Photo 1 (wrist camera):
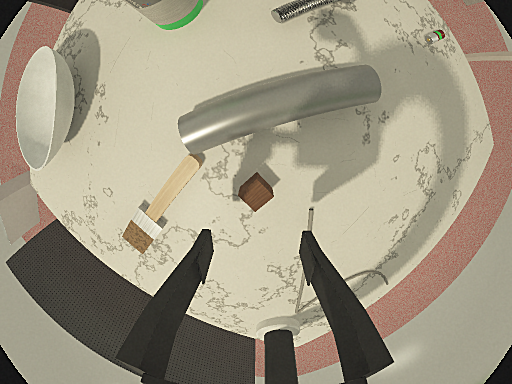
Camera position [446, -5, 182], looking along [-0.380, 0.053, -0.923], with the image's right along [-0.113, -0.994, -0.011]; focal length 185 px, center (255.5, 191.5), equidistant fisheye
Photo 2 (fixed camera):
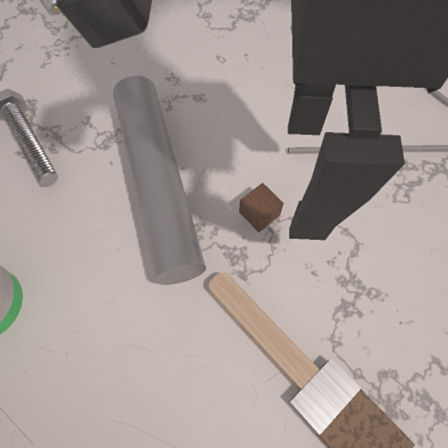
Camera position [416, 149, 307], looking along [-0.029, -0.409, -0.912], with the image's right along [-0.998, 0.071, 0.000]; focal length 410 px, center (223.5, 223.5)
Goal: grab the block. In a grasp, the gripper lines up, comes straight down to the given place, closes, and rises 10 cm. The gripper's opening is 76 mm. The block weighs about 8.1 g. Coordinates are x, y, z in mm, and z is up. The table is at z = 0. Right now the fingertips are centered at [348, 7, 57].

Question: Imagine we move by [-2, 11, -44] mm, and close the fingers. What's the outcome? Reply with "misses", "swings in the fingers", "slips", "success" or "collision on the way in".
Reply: misses

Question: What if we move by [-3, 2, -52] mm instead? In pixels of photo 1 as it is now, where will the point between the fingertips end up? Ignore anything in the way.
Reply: [255, 215]

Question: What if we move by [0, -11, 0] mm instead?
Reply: [269, 241]
